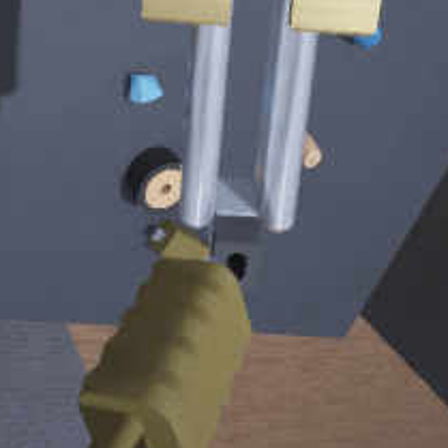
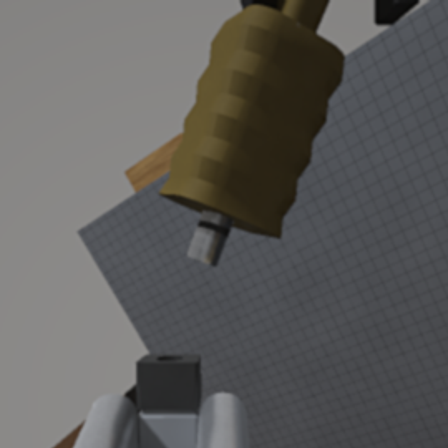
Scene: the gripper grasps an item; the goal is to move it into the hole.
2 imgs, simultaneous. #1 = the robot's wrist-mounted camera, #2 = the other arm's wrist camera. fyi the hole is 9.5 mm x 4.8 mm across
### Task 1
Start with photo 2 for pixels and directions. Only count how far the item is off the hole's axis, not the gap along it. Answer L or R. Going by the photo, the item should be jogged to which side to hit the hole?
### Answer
L
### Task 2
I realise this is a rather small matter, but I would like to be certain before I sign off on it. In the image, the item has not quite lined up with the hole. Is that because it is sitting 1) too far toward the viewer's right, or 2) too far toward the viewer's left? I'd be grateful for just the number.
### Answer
1
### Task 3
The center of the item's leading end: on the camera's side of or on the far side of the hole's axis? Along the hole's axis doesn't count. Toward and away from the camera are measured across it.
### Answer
Camera's side
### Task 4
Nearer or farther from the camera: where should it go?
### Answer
farther
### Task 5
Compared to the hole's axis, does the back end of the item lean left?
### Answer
No
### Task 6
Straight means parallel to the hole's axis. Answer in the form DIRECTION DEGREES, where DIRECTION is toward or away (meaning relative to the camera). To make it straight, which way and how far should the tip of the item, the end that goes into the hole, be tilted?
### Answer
toward 3
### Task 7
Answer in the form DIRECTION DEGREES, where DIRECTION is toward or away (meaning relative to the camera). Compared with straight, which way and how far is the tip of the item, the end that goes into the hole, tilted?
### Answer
away 3
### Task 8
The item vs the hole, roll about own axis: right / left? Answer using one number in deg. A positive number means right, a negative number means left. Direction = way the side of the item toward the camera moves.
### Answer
21
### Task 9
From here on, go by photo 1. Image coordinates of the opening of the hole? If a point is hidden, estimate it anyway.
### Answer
[235, 267]
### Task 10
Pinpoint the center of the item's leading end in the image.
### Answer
[215, 272]
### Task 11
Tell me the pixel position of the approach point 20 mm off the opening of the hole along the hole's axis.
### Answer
[240, 344]
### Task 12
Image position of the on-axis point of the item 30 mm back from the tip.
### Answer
[148, 413]
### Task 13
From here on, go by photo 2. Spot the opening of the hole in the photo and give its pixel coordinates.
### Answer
[170, 358]
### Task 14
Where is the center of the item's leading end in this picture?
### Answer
[201, 261]
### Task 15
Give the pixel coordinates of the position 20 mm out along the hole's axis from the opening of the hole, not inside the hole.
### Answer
[167, 250]
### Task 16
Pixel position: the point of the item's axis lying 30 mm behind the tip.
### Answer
[270, 73]
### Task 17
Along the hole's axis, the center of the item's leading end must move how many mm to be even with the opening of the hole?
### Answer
17.2 mm
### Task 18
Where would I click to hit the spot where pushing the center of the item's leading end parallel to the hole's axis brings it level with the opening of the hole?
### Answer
[202, 368]
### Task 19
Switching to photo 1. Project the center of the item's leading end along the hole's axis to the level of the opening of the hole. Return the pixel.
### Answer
[213, 210]
